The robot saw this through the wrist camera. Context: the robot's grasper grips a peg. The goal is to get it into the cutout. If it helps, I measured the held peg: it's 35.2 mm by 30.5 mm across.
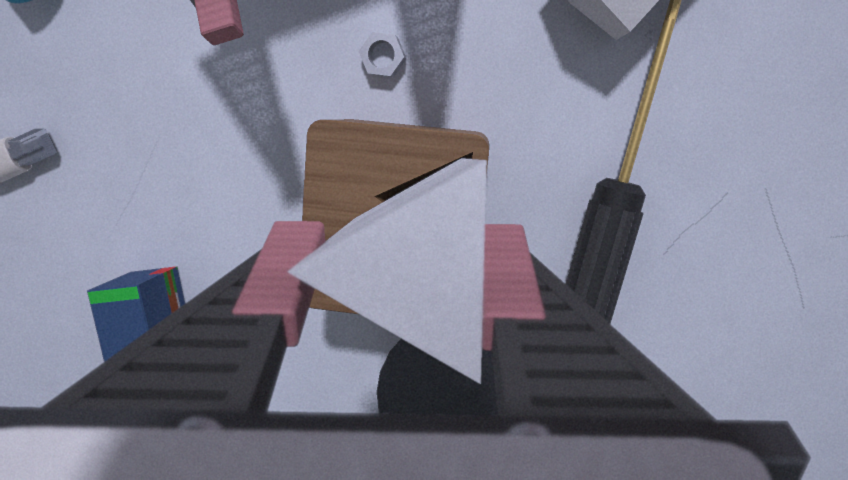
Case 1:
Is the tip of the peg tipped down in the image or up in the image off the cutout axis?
down
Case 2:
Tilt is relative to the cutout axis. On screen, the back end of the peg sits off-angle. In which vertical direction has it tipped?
Up
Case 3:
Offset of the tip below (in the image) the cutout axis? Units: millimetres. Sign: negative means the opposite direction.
-0.4
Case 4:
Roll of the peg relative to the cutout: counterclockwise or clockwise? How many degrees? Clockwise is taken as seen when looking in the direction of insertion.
counterclockwise, 5°
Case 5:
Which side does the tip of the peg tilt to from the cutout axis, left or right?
left
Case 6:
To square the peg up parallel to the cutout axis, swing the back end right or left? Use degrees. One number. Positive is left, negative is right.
+5
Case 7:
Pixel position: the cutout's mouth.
[435, 203]
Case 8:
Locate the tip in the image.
[425, 219]
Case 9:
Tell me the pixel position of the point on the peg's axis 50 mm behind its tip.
[421, 242]
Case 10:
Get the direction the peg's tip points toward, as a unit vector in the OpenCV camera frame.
[0.01, -0.13, 0.99]
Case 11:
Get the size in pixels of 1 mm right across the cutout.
2.9
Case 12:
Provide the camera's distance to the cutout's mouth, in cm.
21.9 cm
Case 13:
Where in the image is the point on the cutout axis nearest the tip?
[424, 220]
